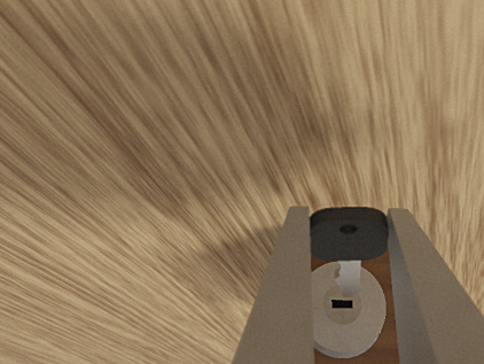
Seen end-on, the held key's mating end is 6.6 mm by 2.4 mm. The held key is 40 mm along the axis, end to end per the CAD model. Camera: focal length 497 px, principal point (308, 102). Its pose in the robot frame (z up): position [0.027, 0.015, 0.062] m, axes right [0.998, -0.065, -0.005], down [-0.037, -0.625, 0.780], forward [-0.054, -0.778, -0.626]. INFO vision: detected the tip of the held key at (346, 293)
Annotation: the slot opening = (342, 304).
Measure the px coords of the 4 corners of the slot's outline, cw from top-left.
(331, 299), (352, 300), (352, 308), (331, 308)

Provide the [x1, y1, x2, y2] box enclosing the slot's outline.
[331, 299, 352, 308]

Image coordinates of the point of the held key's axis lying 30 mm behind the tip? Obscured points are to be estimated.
(347, 236)

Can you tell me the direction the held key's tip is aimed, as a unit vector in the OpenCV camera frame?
[0.04, 0.71, 0.70]

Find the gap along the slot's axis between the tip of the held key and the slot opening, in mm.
28 mm

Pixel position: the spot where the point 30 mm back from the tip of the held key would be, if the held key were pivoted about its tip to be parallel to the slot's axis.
(354, 249)

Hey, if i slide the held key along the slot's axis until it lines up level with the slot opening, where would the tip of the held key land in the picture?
(340, 322)

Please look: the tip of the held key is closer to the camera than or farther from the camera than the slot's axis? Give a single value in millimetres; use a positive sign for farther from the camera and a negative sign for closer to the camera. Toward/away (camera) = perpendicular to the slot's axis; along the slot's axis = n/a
-6

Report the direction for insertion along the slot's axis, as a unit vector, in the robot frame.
[-0.07, -1.00, 0.00]

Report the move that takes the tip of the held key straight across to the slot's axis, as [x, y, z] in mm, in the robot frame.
[0.7, -0.1, -5.5]

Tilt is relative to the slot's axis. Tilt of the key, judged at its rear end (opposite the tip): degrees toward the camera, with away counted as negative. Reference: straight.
-6°

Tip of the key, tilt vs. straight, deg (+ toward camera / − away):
6°

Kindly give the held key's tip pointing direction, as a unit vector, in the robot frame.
[-0.02, -0.99, 0.11]

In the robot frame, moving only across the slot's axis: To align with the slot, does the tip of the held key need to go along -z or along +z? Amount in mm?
-z, 6 mm

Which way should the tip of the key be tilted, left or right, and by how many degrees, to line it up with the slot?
Left, 4 degrees
